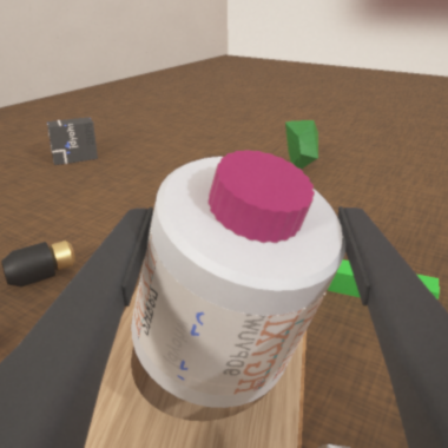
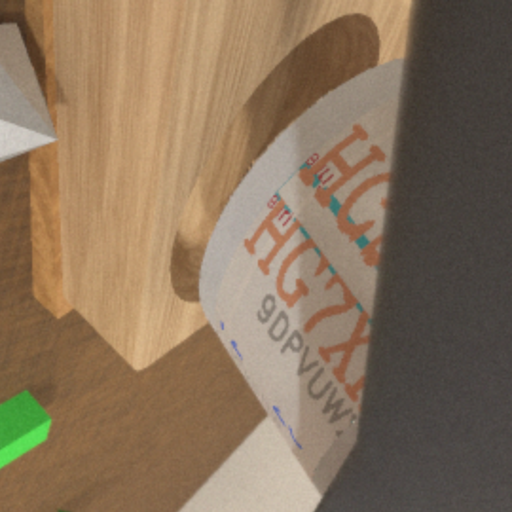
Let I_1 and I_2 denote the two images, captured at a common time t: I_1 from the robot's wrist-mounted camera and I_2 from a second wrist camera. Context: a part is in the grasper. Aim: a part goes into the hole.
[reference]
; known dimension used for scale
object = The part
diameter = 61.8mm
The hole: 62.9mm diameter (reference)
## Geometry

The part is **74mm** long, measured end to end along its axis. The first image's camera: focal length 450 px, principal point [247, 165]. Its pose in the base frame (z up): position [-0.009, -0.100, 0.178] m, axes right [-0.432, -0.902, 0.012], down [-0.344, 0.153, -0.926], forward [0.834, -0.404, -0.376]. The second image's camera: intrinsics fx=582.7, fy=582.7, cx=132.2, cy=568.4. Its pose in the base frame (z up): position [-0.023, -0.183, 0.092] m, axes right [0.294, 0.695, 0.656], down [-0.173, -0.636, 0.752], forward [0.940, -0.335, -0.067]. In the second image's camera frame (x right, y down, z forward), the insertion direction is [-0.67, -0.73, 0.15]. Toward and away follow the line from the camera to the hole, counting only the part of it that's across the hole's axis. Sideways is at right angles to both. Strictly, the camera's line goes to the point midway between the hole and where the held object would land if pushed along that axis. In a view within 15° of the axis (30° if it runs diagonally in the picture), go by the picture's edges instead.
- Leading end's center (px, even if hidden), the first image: [212, 330]
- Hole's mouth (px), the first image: [208, 348]
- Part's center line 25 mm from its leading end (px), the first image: [227, 287]
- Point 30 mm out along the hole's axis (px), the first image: [204, 294]
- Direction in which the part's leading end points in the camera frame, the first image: [-0.26, 0.81, 0.52]
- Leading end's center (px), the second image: [320, 217]
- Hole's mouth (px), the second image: [270, 183]
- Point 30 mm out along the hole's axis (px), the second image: [364, 268]
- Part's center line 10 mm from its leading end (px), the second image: [345, 250]
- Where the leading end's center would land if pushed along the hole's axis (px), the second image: [267, 169]
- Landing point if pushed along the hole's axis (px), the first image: [213, 360]

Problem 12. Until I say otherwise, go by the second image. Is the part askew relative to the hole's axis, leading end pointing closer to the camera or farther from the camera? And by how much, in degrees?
14 degrees farther

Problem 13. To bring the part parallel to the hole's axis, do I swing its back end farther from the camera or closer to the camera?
Farther

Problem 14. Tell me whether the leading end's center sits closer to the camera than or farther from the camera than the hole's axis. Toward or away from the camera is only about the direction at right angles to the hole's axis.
Closer

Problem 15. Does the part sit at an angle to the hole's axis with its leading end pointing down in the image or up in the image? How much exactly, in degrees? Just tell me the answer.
8 degrees up

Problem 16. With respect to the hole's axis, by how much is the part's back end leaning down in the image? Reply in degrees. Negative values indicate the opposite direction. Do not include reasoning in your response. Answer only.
+8
